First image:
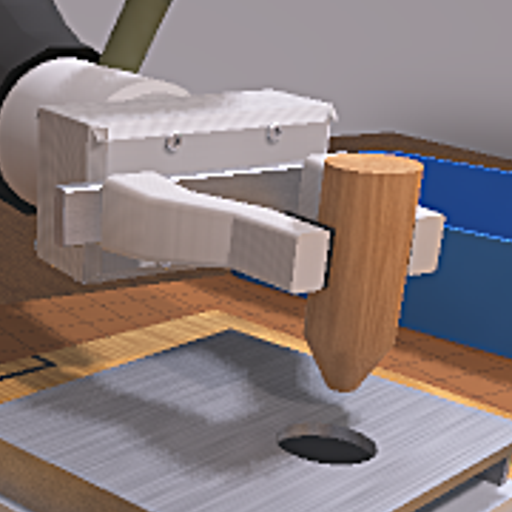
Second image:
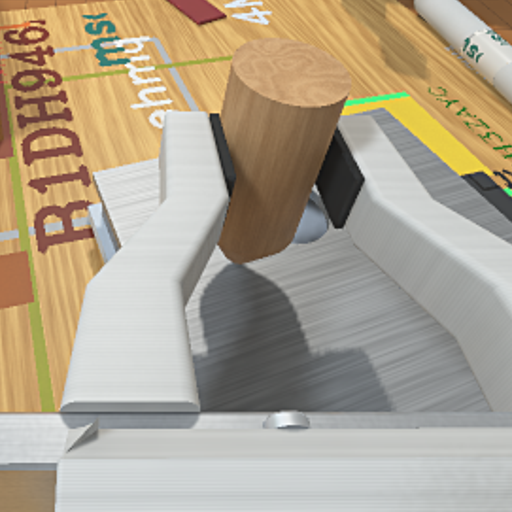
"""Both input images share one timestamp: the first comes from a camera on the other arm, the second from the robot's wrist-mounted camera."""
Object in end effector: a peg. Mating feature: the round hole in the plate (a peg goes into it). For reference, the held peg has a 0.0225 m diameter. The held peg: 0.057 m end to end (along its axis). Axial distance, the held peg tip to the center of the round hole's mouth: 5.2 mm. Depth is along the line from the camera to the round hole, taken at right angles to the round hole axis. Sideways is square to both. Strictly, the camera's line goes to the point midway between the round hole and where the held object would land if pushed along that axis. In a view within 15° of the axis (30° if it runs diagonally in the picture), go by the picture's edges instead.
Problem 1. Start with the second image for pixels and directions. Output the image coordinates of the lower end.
(237, 250)
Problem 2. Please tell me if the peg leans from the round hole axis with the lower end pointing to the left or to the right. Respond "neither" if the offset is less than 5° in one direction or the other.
neither
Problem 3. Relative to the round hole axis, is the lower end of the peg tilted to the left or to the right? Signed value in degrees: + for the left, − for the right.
+1
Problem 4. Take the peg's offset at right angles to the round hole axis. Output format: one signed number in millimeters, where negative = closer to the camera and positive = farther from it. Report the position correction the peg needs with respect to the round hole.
24.1
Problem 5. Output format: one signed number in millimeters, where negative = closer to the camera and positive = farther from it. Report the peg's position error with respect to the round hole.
-24.1
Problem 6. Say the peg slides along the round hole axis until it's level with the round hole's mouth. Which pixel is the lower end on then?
(234, 262)
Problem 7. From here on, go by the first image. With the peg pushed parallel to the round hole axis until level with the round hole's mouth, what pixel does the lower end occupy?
(338, 404)
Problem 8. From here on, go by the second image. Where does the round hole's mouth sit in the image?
(286, 208)
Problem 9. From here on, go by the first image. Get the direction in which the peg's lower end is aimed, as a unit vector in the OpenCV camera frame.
[-0.01, 0.90, 0.44]
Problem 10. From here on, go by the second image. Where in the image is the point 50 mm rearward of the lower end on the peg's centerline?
(282, 98)
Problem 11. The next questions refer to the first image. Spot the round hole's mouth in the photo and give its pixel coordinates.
(325, 443)
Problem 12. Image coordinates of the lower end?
(341, 386)
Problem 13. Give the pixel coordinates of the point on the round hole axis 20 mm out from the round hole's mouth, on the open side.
(338, 365)
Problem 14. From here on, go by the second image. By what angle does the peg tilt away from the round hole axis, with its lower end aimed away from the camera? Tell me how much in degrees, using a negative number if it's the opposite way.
-1
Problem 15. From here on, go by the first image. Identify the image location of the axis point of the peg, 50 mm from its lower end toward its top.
(369, 193)
